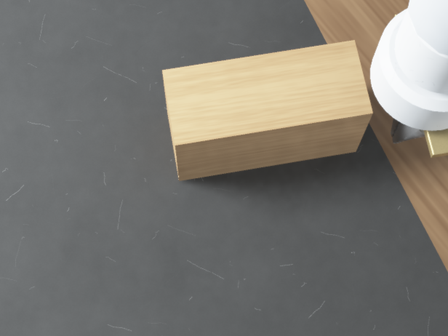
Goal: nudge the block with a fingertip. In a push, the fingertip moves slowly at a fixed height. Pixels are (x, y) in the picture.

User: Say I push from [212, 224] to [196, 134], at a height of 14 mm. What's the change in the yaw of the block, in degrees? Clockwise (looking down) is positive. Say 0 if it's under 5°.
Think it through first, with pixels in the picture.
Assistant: In the picture, it goes mostly up.
The center of mass is at [263, 112]. Projected to the push's height, it's at [262, 124].
The push's line passes left of the center of mass.
Pushing up, left of the center of mass, turns it clockwise.
Answer: 31
